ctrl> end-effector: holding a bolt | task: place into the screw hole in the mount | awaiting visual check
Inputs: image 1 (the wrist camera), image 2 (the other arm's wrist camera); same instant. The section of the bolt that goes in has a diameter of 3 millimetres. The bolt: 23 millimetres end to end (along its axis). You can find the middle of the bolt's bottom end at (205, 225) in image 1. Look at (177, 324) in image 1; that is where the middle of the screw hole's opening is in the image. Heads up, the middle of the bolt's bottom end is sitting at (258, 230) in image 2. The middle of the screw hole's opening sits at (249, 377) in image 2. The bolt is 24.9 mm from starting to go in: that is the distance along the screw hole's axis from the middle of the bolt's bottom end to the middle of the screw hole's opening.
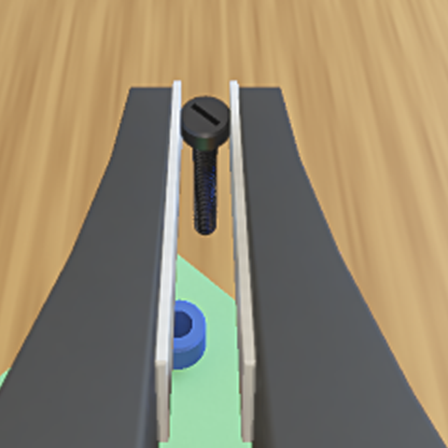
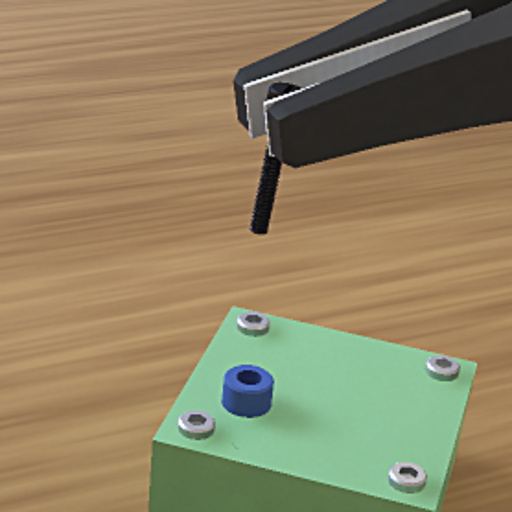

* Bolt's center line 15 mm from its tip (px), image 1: (205, 158)
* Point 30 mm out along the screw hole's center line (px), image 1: (173, 193)
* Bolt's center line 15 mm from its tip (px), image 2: (277, 141)
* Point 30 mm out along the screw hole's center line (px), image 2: (267, 214)
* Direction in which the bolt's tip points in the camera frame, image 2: [-0.18, 0.82, 0.54]
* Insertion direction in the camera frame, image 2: [-0.09, 0.81, 0.58]
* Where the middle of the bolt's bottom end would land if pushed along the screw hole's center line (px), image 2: (244, 363)
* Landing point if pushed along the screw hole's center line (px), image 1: (205, 330)
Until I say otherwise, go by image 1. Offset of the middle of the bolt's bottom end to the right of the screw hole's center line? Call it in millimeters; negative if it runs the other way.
4.0
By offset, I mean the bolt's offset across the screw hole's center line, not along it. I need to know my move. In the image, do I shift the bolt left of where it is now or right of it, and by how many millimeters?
Left of it, 4.0 mm
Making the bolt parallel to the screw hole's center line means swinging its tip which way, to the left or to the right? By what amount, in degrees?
0.2° left
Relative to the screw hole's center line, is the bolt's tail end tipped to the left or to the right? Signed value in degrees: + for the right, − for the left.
-0.2
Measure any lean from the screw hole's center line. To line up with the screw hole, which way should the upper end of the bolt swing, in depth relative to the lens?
Away from the lens
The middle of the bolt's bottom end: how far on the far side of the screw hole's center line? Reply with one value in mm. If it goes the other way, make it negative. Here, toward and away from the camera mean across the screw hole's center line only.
-1.1
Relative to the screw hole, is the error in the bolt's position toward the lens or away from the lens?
Toward the lens
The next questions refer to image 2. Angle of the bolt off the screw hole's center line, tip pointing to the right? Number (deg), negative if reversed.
-5.3
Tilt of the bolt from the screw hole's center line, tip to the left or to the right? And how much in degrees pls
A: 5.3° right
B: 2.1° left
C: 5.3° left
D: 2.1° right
C
